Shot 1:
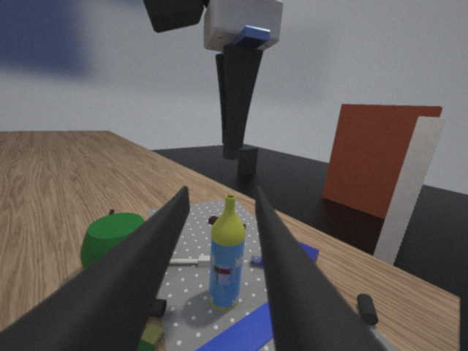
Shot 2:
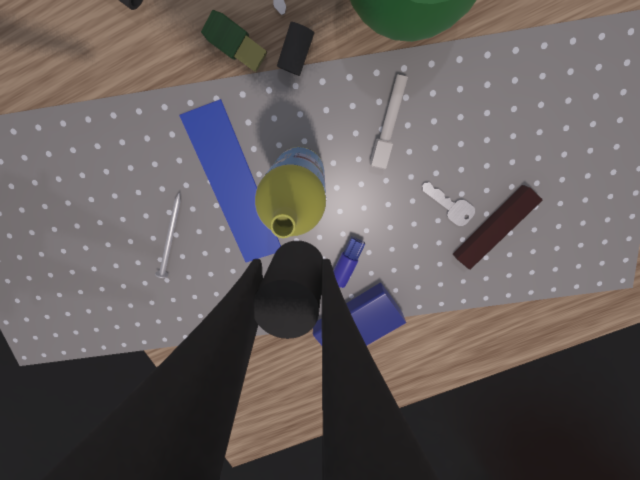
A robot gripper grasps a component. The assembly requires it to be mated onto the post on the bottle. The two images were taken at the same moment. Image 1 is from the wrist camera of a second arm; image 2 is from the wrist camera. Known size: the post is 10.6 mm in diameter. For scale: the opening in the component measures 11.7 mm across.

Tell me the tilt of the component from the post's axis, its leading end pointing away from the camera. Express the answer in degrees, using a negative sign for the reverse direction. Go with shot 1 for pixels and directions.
3
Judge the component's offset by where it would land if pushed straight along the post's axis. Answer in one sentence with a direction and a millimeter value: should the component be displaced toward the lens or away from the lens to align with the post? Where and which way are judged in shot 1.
It should be displaced 8.2 mm toward the lens.
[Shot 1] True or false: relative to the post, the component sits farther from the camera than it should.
True
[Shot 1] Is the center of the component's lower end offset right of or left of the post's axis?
Left
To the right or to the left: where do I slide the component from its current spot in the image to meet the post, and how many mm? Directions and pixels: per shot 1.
To the right, 2.4 mm
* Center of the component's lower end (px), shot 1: [230, 157]
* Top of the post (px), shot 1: [230, 196]
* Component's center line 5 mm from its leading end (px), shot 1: [231, 152]
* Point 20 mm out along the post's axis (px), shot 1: [231, 178]
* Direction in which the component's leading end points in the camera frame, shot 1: [-0.09, 0.93, 0.36]
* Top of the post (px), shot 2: [282, 226]
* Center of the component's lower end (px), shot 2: [298, 264]
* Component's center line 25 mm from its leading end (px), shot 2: [287, 304]
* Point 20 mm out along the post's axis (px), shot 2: [277, 243]
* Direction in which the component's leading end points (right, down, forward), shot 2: [0.06, -0.34, 0.94]
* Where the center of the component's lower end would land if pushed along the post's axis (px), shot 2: [303, 226]
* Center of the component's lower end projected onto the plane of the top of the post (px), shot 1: [228, 193]
